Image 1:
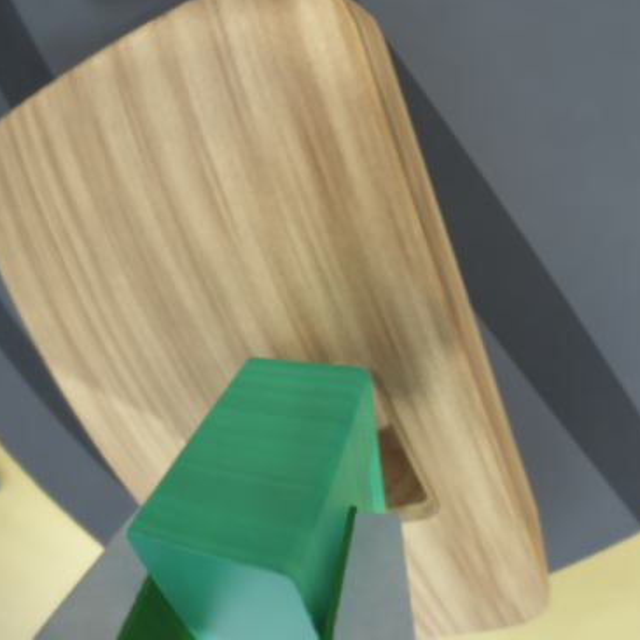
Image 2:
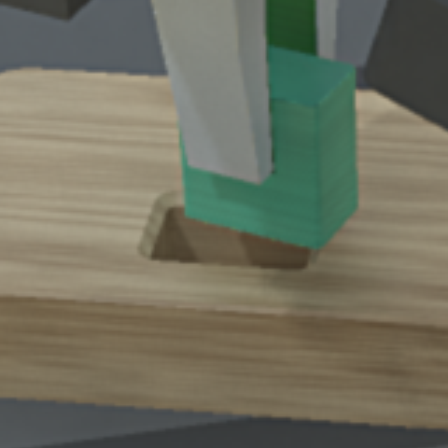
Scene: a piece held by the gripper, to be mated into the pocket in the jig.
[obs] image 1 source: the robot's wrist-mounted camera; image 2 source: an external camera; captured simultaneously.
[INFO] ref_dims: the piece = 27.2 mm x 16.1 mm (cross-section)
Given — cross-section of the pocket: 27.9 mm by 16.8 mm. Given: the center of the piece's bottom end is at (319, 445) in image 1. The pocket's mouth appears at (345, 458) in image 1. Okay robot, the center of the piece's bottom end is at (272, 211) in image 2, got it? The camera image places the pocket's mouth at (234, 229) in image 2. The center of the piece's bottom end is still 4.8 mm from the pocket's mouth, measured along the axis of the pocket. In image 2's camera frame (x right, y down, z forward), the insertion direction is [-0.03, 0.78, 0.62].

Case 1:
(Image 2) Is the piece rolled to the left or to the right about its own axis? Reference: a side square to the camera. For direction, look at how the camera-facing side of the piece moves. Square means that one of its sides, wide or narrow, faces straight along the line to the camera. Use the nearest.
Left

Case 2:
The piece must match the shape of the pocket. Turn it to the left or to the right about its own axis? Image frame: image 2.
Right

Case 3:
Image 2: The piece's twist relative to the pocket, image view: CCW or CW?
CW

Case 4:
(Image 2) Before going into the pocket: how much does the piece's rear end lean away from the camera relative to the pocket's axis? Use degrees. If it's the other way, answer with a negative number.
4

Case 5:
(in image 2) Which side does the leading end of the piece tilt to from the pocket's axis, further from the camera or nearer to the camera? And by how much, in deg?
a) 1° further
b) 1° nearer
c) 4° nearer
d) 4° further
c

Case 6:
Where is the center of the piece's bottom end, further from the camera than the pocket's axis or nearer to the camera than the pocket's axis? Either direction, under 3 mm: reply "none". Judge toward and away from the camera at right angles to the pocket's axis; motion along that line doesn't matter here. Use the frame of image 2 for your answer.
none
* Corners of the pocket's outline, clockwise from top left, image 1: (252, 394), (362, 370), (430, 510), (333, 524)
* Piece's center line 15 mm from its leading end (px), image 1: (284, 532)
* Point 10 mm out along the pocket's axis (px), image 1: (333, 508)
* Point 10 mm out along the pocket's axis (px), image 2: (231, 184)
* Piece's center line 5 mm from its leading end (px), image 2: (271, 187)
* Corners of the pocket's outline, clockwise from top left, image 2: (167, 196), (320, 206), (304, 264), (146, 253)
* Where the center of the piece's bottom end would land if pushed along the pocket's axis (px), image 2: (273, 232)
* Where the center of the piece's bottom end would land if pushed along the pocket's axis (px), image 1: (326, 423)
